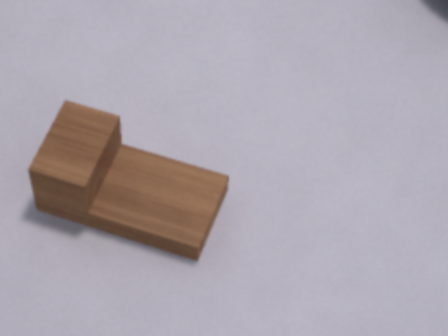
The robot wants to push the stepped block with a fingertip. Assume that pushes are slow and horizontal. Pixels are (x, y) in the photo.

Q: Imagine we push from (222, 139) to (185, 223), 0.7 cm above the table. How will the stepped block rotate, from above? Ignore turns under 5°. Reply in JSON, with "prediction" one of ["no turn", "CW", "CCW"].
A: {"prediction": "CW"}
